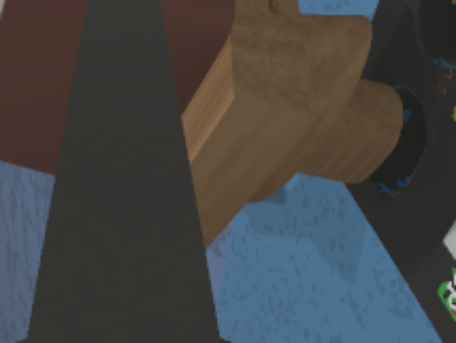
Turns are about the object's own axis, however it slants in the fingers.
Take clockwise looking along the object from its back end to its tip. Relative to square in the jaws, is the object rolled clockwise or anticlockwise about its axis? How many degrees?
Clockwise, 6°

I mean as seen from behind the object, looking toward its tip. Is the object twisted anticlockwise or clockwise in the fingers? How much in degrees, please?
Clockwise, 6°

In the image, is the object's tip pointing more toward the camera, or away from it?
Away

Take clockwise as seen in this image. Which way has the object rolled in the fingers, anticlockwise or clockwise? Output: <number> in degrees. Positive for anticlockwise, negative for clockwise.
-6
